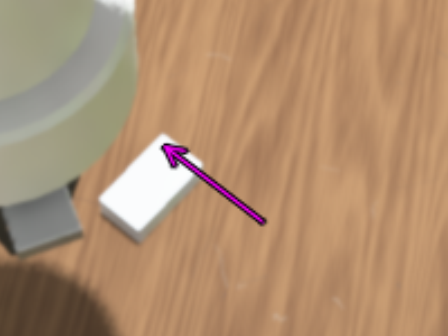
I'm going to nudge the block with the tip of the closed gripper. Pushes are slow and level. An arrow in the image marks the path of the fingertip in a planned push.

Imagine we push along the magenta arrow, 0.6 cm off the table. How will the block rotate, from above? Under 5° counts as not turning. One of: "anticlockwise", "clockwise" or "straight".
anticlockwise

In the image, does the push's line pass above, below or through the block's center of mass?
Above it

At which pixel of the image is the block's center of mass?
(151, 188)

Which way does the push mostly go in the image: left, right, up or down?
left

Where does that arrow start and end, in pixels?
From (262, 221) to (165, 147)
